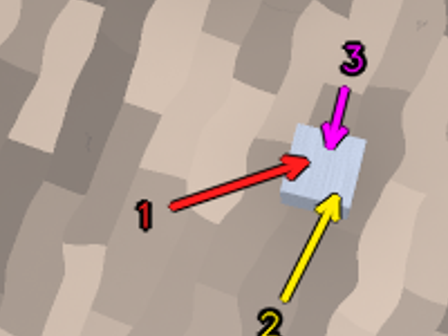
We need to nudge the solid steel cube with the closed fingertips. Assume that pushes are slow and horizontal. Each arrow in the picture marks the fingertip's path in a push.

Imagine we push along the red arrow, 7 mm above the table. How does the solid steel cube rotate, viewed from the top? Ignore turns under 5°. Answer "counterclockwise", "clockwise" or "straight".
clockwise
